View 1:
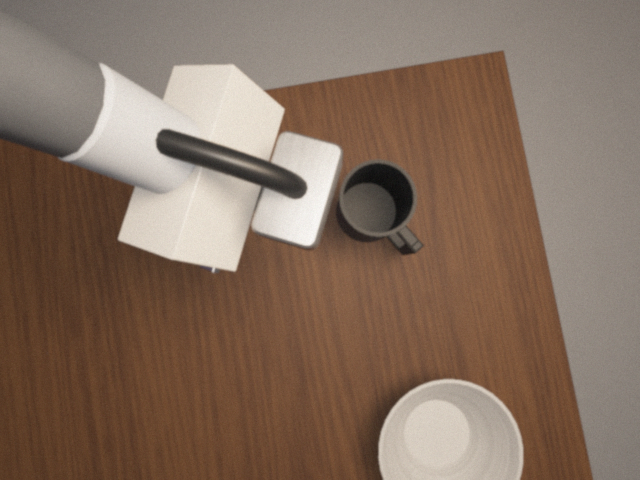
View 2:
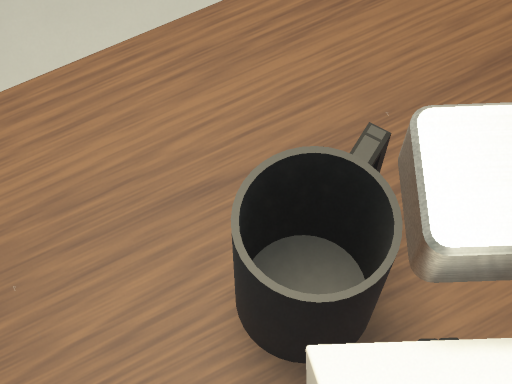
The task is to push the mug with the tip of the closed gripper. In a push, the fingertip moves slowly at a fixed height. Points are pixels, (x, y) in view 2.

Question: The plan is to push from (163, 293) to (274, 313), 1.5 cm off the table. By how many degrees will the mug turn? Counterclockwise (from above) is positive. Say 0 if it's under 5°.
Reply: 20
